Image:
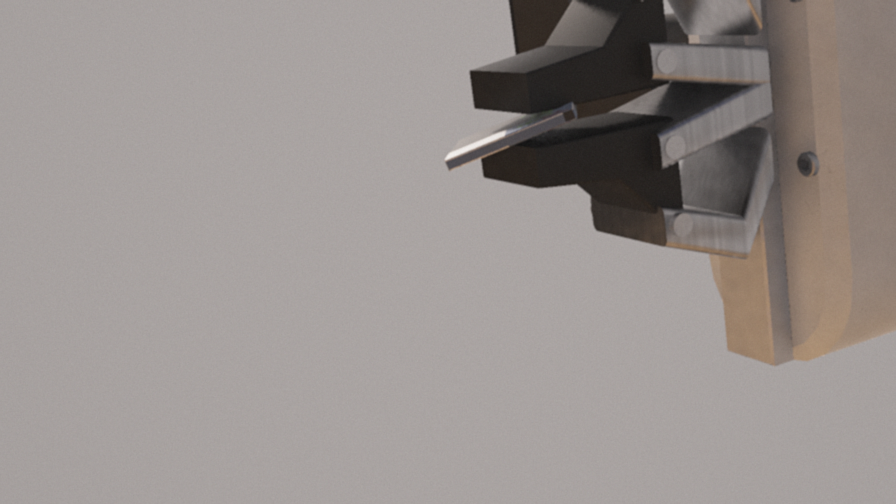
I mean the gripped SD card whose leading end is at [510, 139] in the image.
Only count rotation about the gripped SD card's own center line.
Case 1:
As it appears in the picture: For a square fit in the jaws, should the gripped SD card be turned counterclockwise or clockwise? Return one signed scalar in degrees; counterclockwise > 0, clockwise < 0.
-15
